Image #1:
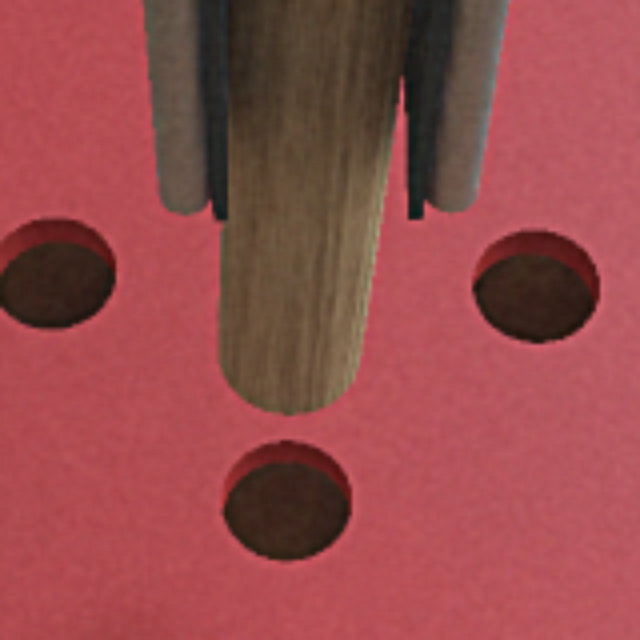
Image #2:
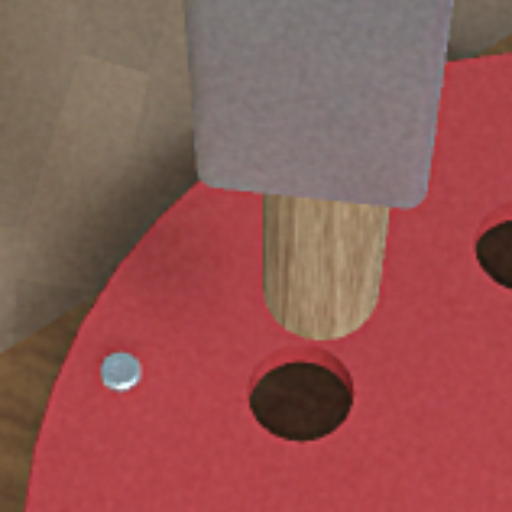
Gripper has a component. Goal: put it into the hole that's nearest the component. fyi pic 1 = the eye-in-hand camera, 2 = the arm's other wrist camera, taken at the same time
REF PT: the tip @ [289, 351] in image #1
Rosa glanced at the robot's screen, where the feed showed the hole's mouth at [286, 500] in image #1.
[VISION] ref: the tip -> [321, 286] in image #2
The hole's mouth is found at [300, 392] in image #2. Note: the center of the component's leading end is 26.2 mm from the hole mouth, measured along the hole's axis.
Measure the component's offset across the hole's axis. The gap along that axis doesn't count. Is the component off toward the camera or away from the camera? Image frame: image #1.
away from the camera
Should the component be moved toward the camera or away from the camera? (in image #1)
toward the camera
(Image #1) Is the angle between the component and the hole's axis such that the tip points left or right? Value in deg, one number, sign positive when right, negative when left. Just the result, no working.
-2
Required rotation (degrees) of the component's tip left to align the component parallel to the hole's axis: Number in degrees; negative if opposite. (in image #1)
-2
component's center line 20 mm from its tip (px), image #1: [300, 222]
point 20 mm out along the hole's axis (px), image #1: [288, 404]
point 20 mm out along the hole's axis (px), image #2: [302, 313]
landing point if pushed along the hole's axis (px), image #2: [316, 394]
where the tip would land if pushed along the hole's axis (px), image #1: [286, 482]
